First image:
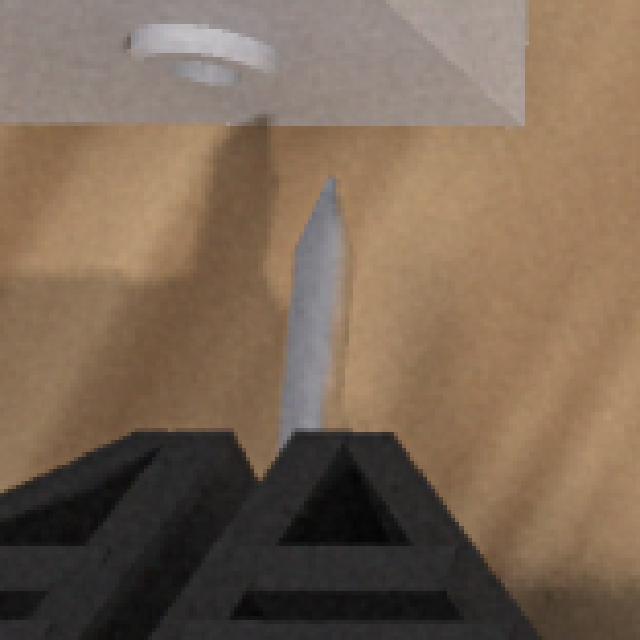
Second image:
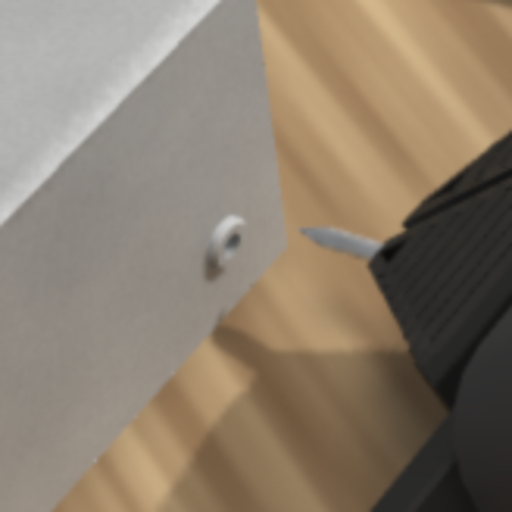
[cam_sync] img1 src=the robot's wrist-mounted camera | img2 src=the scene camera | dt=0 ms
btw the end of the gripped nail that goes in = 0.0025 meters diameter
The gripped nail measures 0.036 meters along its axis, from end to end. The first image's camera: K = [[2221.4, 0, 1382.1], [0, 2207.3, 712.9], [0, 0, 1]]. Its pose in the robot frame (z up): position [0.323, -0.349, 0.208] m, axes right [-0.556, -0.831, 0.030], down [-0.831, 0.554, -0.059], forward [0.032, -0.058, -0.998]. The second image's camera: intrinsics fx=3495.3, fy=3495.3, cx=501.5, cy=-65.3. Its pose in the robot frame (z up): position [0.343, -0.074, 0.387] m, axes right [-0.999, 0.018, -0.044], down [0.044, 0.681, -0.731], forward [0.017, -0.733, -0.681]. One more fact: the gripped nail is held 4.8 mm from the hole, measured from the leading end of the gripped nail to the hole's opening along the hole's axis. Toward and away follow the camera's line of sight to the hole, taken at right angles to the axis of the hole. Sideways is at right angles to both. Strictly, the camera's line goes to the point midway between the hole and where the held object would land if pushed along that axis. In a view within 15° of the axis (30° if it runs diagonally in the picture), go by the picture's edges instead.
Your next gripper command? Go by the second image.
Tilt the gripped nail's tail end 6.2° down in the image and 8.0° away from the camera, pivoting on its tip. Shift the gripped nail 4.6 mm down in the image and 3.4 mm towards the camera. Then guide it straight in.
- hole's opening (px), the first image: (205, 72)
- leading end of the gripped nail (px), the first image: (332, 179)
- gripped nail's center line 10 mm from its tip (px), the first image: (312, 385)
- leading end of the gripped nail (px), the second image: (299, 229)
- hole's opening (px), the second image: (232, 245)
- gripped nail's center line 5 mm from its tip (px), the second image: (336, 240)
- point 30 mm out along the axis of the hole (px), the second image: (465, 354)
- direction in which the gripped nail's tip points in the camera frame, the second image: [-0.83, -0.20, 0.53]
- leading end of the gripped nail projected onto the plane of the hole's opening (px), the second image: (262, 212)
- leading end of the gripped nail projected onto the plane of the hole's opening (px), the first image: (335, 74)
